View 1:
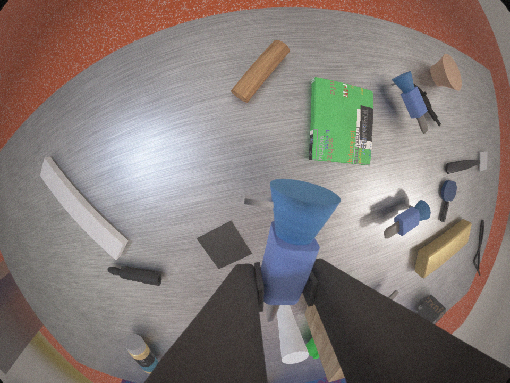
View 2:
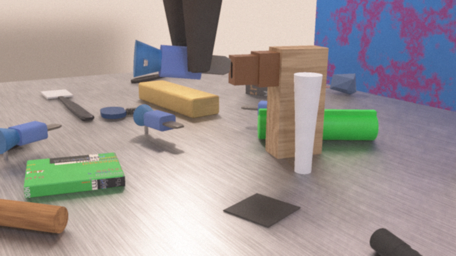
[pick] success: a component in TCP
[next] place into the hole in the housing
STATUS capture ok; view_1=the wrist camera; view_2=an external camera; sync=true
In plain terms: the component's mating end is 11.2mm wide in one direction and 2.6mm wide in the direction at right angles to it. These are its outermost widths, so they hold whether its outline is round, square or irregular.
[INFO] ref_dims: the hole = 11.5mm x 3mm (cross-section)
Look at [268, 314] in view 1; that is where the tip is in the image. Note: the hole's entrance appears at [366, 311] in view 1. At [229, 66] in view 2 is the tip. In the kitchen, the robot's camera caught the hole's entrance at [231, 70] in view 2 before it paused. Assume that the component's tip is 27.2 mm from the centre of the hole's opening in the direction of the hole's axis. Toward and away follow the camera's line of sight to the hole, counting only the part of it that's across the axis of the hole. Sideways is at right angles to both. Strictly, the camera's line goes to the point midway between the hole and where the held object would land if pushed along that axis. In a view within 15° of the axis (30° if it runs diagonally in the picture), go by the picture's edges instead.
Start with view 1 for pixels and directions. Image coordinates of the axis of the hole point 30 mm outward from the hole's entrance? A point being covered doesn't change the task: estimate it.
[382, 274]
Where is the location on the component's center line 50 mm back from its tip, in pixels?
[302, 204]
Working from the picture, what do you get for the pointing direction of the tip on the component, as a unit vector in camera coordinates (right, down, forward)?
[-0.15, 0.93, 0.32]
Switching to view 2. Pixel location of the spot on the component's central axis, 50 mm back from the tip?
[142, 59]
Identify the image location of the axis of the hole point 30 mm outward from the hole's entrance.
[192, 71]
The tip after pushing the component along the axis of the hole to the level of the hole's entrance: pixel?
[272, 64]
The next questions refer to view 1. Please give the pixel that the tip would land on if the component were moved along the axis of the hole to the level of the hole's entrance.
[264, 347]
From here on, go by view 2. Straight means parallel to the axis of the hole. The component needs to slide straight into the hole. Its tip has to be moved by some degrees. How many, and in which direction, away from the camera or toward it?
6.6 degrees, away from the camera.
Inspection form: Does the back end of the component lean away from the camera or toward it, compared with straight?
The back end leans 6.6° away from the camera.
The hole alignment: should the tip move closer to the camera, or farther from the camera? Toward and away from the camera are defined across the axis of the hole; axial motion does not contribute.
farther
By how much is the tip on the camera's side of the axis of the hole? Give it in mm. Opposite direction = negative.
67
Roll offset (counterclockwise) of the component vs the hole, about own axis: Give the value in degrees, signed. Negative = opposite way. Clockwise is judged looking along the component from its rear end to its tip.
0.0
